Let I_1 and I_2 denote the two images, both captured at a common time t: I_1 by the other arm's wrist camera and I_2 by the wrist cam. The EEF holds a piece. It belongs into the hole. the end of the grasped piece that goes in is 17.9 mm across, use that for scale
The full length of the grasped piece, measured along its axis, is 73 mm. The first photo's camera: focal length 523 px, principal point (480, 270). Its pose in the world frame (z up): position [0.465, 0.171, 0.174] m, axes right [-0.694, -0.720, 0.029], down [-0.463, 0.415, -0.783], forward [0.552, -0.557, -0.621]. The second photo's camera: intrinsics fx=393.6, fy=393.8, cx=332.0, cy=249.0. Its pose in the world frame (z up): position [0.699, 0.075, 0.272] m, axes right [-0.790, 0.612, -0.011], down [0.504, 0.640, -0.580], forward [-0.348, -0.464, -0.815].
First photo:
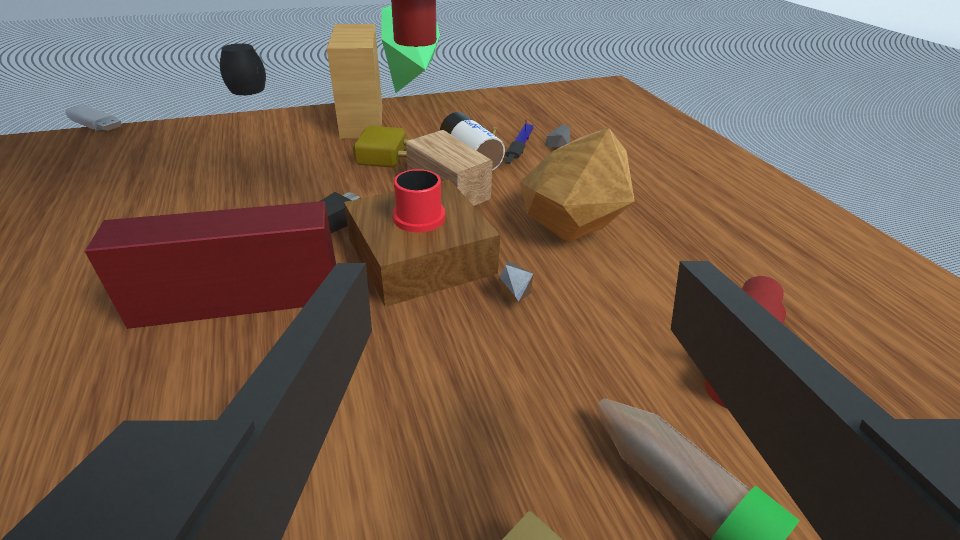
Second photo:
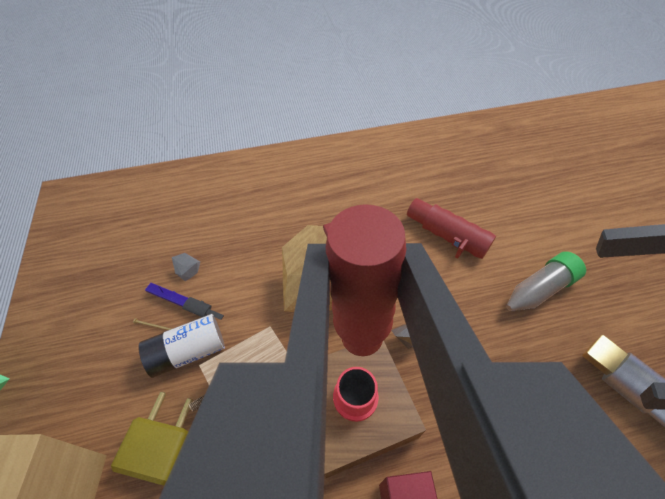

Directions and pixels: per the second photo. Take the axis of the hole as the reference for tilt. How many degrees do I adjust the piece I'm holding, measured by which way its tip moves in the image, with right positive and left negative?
-2°
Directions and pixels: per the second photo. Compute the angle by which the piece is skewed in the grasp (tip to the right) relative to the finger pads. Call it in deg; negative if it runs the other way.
2
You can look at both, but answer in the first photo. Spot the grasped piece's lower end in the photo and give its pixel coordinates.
(415, 41)
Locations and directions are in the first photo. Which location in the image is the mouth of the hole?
(417, 179)
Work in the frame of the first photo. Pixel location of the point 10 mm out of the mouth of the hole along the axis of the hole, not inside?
(416, 161)
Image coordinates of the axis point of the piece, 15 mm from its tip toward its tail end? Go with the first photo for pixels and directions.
(413, 2)
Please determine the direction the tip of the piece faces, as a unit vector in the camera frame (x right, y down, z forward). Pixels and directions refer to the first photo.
[-0.03, 0.80, 0.59]
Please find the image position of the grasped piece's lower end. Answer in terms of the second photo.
(362, 337)
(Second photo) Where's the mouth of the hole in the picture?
(357, 386)
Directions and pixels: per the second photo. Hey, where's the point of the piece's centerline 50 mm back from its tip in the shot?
(364, 275)
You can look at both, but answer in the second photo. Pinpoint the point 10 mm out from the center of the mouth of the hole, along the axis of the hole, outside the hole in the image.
(357, 381)
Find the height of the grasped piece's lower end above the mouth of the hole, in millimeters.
65.1 mm
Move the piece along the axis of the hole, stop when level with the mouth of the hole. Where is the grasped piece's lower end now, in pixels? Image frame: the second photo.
(356, 383)
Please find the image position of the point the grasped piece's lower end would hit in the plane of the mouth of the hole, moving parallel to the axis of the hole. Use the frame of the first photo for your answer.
(421, 179)
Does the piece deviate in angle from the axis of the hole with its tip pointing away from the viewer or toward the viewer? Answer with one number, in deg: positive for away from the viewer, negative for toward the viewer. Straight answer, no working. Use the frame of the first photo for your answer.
-2
